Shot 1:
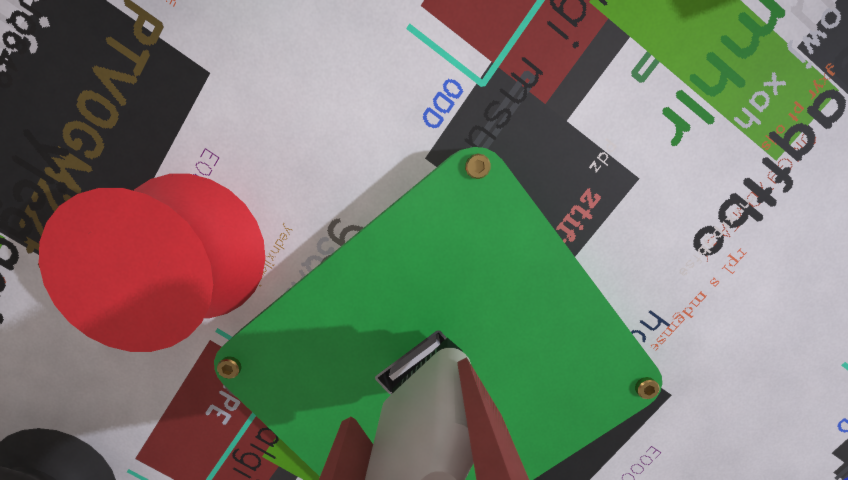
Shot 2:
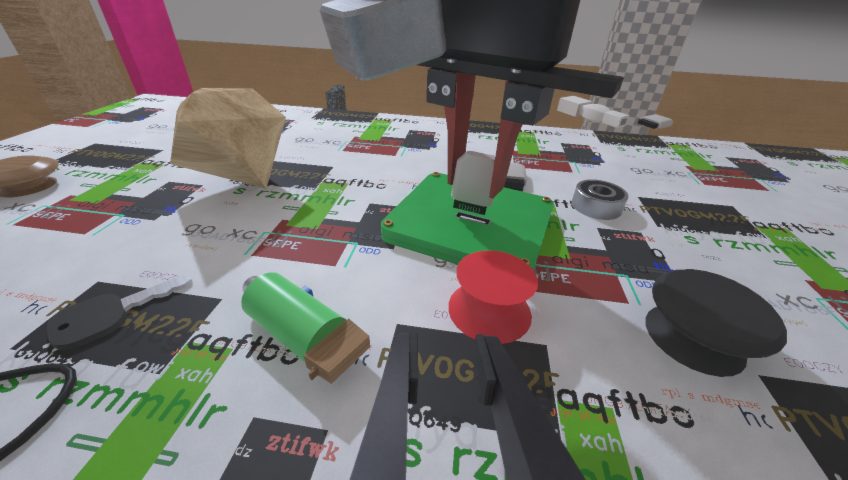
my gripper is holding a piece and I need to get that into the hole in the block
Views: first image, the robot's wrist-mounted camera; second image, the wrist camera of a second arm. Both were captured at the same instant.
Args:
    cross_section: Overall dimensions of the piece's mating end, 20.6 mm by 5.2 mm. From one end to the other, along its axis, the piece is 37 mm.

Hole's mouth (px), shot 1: [414, 362]
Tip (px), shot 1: [426, 369]
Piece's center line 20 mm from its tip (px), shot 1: [422, 427]
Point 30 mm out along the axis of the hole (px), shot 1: [411, 446]
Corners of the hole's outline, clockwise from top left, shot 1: [377, 377], [438, 332], [452, 347], [390, 392]
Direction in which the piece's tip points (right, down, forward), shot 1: [0.06, -0.27, 0.96]
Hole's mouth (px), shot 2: [472, 218]
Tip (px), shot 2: [469, 209]
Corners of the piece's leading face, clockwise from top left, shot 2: [454, 203], [485, 211], [484, 215], [452, 207]
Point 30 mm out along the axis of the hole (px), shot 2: [478, 175]
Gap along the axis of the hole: 0.005 m
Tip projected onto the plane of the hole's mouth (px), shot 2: [468, 216]
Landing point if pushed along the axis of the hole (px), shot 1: [426, 359]
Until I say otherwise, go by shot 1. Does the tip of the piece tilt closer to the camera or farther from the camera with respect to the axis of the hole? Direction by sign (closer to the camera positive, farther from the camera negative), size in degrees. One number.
+2.7
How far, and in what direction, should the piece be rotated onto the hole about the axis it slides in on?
8.4 degrees clockwise
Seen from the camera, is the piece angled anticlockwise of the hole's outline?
Yes
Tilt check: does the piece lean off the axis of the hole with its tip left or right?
Right
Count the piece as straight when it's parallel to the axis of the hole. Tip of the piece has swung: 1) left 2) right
2
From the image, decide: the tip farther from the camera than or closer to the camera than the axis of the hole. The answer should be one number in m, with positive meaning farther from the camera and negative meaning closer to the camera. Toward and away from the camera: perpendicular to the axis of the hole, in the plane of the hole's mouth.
-0.001
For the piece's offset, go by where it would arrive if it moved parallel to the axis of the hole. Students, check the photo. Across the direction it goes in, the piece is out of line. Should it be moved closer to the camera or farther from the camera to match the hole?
Farther
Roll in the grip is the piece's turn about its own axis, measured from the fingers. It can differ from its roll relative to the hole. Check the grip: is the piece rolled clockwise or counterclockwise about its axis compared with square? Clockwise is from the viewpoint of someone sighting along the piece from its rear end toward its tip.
Counterclockwise
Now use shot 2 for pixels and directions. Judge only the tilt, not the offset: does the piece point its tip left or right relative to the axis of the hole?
Left
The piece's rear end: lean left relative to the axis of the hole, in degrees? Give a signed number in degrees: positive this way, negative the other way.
-4.2
